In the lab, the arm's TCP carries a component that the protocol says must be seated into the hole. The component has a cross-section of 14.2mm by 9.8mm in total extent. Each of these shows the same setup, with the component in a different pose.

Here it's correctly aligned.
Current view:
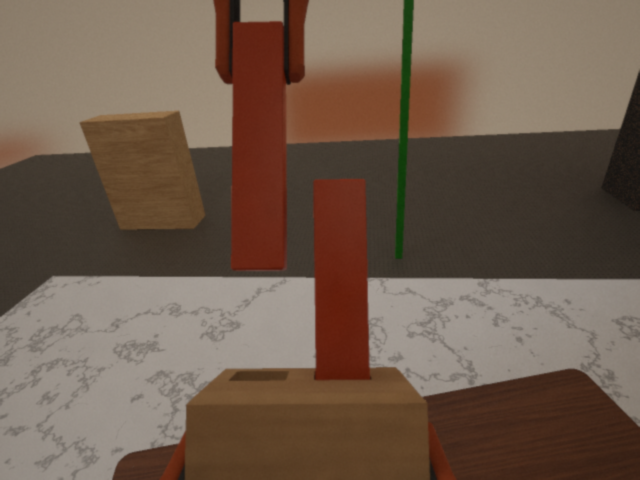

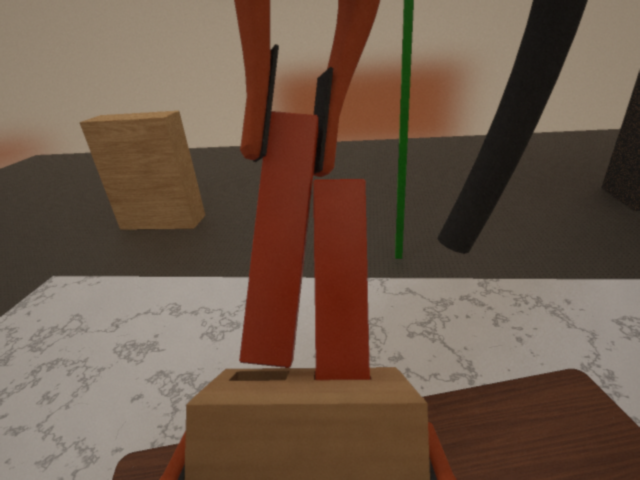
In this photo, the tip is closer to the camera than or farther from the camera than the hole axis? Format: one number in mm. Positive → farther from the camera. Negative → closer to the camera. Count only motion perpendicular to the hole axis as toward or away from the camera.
2.2

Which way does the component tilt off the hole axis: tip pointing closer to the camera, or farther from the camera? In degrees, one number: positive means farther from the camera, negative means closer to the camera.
1

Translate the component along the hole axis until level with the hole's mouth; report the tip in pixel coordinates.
x=267, y=373

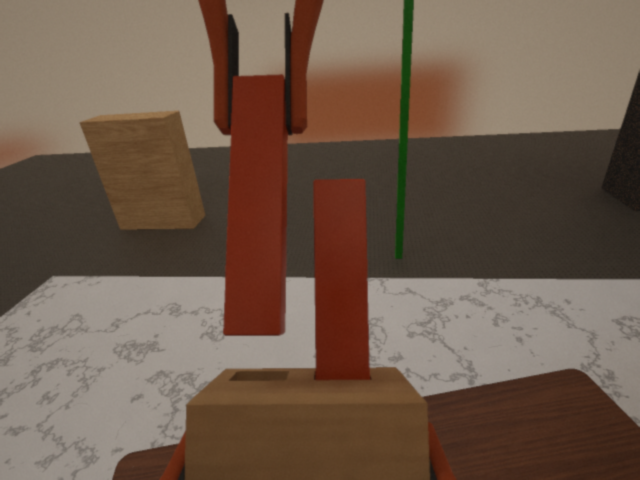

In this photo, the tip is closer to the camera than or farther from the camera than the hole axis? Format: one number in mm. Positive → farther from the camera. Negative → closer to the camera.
-7.5

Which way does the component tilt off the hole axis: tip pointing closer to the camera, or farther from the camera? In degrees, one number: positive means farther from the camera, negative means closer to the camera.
-5

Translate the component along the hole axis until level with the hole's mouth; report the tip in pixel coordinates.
x=255, y=383

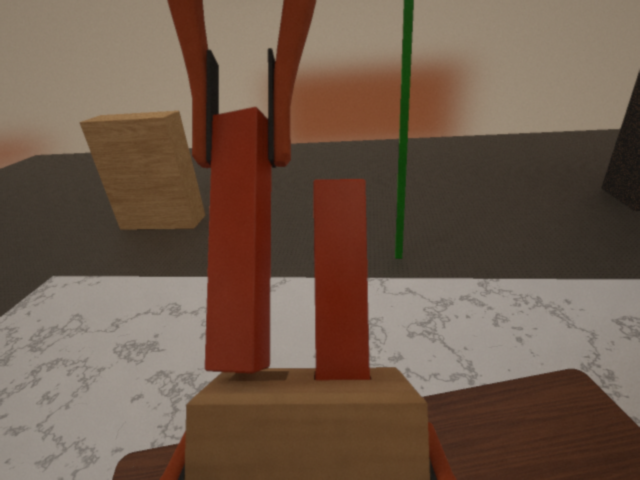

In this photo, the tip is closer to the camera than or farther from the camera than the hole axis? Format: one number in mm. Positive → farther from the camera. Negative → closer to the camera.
-3.9

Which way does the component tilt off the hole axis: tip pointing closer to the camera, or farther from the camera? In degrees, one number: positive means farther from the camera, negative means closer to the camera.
-4

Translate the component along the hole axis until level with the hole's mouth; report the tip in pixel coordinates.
x=237, y=380

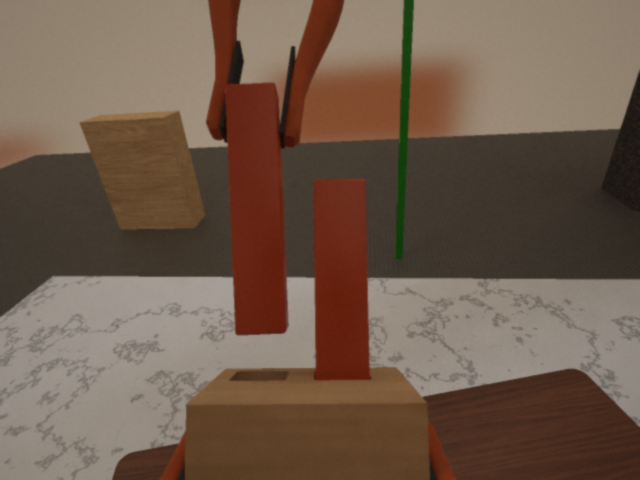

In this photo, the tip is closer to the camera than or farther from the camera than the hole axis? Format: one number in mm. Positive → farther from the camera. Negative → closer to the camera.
5.1

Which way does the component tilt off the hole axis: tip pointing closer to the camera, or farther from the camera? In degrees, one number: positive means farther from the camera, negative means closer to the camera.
3

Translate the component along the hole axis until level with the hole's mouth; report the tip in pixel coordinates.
x=263, y=371

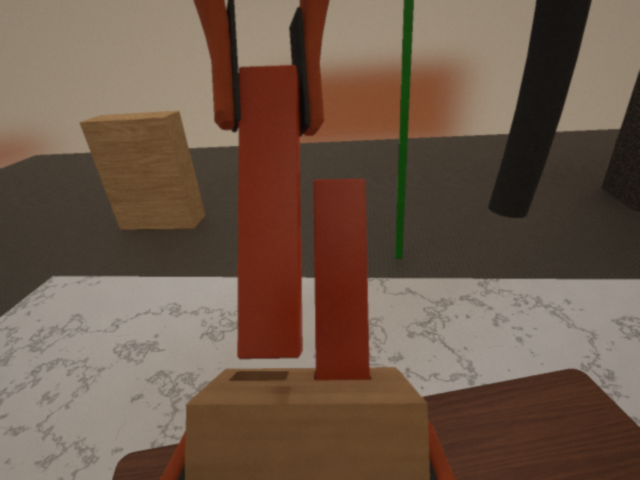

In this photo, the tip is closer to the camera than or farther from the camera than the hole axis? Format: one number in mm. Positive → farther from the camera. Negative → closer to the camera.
-15.7

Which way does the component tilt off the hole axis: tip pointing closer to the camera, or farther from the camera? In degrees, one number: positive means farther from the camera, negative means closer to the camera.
-3

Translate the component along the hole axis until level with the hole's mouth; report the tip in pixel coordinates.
x=271, y=391

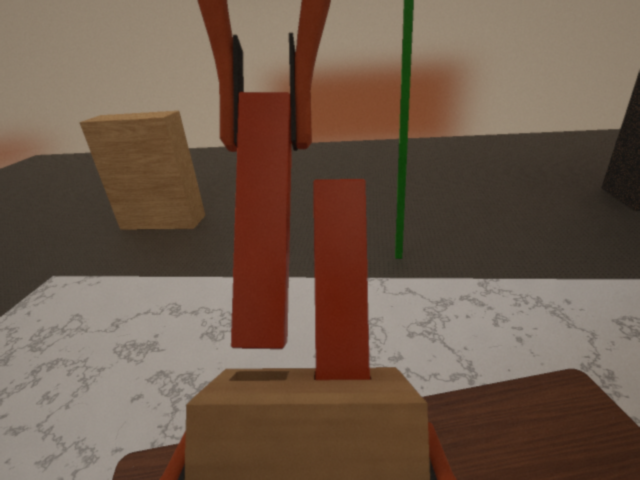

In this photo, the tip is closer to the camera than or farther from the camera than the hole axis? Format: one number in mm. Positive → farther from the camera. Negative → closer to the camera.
0.0

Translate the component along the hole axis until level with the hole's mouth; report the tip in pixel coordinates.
x=260, y=375
